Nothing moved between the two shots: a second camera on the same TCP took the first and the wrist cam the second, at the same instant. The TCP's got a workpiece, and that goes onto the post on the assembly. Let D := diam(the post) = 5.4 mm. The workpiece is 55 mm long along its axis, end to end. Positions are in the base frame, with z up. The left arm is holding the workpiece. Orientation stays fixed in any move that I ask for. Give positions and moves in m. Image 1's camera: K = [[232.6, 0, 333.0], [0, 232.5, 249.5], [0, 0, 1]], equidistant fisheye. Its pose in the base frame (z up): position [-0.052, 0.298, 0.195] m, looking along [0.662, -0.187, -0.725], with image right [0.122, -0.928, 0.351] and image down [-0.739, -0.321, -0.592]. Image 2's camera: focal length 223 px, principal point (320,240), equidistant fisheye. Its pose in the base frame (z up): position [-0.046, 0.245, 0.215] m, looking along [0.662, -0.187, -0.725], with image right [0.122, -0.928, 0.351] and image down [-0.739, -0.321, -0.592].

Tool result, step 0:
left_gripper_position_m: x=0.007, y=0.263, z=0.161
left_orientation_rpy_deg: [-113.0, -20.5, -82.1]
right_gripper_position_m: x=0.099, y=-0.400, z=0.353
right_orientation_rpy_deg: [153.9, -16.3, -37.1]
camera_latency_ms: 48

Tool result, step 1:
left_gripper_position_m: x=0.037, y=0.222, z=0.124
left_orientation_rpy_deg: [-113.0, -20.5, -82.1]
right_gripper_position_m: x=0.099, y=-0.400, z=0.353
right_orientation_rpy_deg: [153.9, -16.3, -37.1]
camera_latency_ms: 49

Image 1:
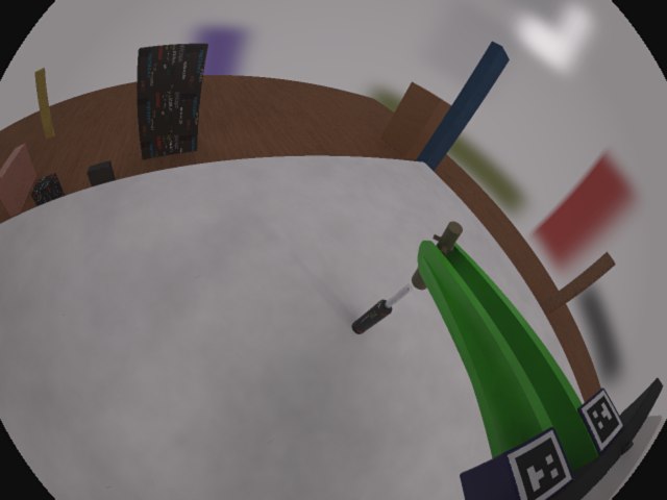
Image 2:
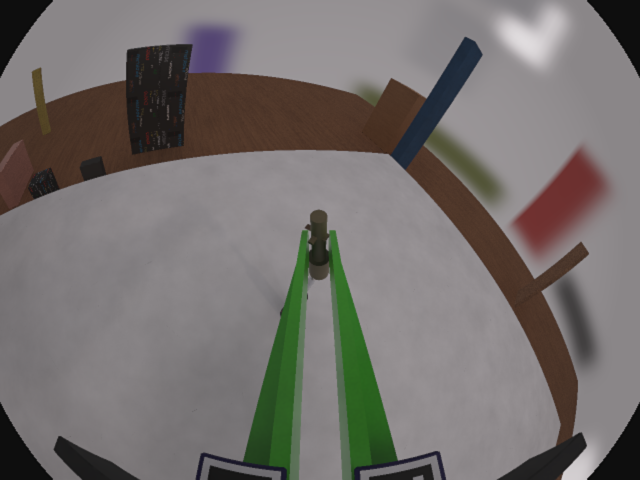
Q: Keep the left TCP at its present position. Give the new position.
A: x=0.037, y=0.222, z=0.124
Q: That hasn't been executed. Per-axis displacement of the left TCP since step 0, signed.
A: x=0.030, y=-0.041, z=-0.037
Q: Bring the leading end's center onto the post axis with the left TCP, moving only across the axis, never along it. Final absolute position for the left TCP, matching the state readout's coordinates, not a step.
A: x=0.040, y=0.222, z=0.124
